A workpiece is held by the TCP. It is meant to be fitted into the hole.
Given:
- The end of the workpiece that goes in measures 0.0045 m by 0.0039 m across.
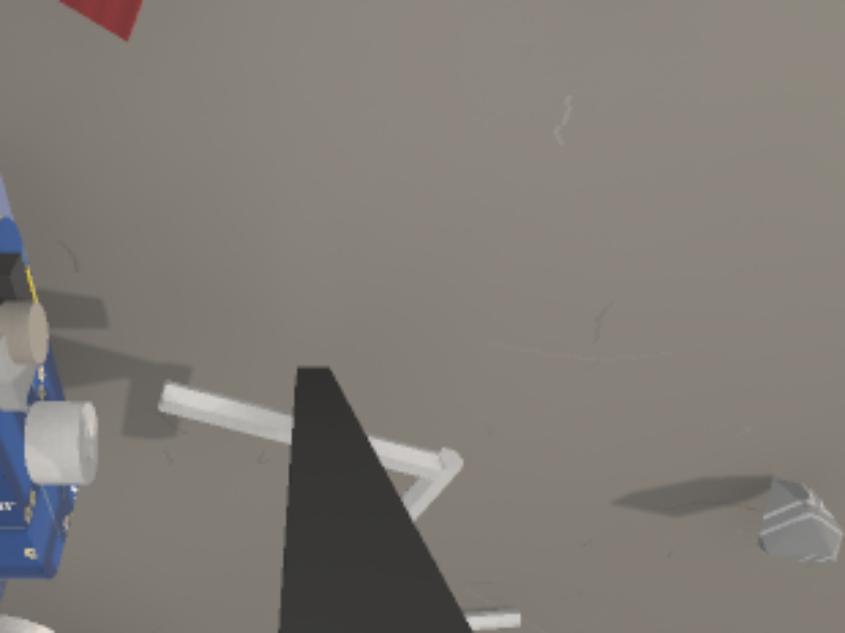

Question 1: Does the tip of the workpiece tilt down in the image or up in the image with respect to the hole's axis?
Up
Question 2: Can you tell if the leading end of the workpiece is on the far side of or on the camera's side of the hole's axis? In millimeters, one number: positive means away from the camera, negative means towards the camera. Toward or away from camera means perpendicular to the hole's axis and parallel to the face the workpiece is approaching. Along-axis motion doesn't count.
6.4
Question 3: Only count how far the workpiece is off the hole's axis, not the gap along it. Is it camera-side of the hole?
No.
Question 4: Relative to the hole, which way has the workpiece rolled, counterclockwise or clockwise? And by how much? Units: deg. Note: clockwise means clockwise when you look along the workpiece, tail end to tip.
Hard to tell from this view: probably between 14° clockwise and 24° counterclockwise. I'd look again from closer, or from another side.
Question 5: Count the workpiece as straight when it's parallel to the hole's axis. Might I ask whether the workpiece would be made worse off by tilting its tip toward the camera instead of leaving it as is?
Yes
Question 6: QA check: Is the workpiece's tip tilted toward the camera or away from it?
The tip is tilted 13° toward the camera.
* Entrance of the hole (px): (89, 443)
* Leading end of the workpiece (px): (161, 394)
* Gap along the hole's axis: 8.3 mm
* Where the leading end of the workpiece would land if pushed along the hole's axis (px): (100, 394)
